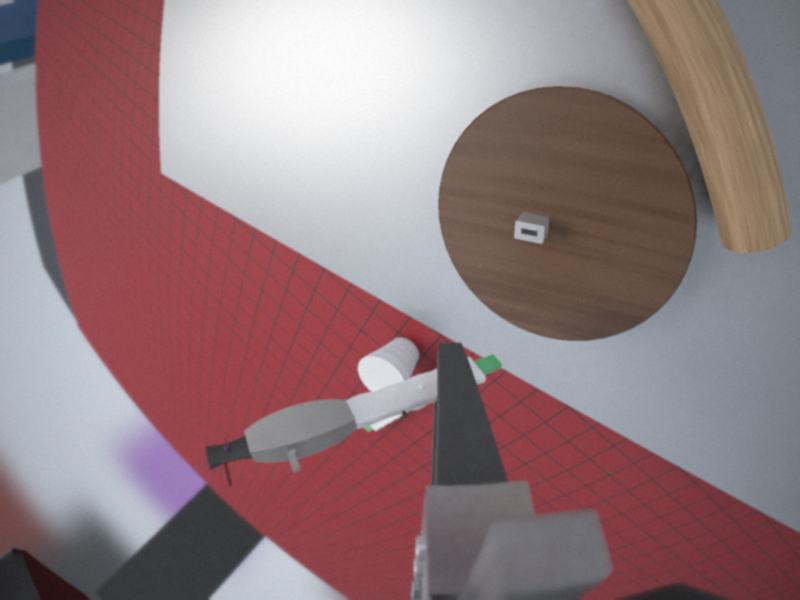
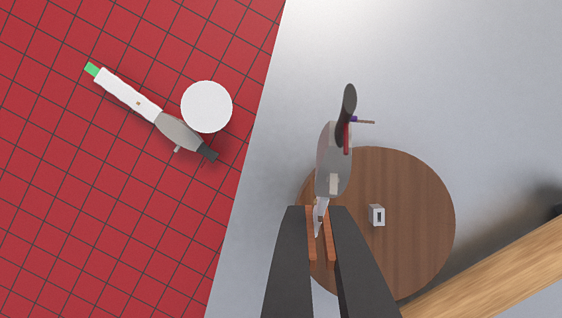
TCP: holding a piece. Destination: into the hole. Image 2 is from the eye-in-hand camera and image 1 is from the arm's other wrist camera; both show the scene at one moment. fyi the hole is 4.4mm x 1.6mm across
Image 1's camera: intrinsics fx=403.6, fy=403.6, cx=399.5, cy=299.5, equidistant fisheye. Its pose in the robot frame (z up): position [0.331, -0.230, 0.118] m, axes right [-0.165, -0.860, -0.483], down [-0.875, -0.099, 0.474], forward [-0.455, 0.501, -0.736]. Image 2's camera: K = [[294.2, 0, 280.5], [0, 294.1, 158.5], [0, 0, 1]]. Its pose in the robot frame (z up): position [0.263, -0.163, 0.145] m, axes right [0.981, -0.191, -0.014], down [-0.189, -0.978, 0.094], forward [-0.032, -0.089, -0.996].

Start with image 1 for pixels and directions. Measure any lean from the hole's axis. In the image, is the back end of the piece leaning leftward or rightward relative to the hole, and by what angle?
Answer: Leftward, 33.3°
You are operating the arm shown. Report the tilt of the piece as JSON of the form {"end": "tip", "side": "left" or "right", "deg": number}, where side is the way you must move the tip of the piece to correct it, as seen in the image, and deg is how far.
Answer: {"end": "tip", "side": "left", "deg": 33.3}
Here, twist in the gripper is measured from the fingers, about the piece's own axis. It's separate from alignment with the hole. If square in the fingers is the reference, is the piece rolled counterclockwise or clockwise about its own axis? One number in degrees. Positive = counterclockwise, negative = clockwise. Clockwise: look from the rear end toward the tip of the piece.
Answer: -5.8
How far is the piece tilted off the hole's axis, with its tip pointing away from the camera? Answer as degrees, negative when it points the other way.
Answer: -11.1
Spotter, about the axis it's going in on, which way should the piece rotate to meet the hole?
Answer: Counterclockwise
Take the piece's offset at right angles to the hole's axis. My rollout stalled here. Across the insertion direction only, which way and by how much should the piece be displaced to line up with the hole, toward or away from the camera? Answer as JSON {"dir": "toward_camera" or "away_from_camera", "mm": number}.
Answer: {"dir": "toward_camera", "mm": 29}
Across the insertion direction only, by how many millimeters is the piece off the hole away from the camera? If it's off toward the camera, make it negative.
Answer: +29 mm
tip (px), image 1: (497, 360)
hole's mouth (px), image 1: (529, 232)
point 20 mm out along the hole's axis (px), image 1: (509, 263)
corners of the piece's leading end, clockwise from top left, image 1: (493, 353), (502, 364), (501, 368), (492, 357)
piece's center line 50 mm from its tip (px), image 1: (311, 427)
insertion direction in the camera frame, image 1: [0.48, -0.47, 0.74]
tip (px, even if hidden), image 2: (312, 231)
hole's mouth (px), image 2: (379, 217)
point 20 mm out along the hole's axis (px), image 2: (396, 233)
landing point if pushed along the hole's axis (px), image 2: (309, 218)
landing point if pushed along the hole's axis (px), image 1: (514, 327)
